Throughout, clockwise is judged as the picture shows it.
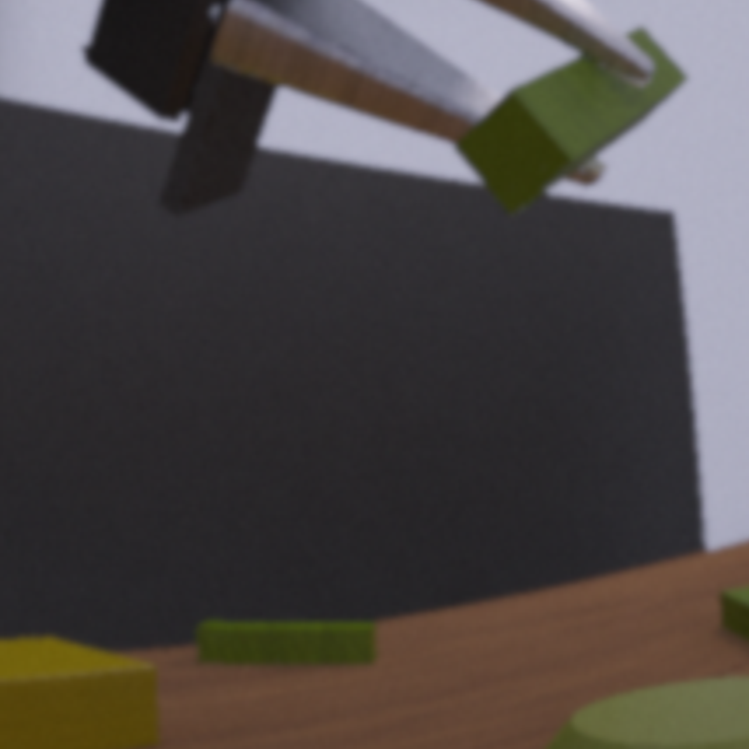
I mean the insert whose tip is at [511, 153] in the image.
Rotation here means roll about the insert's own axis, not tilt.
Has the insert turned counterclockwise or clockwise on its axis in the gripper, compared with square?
Clockwise

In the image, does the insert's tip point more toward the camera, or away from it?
Toward
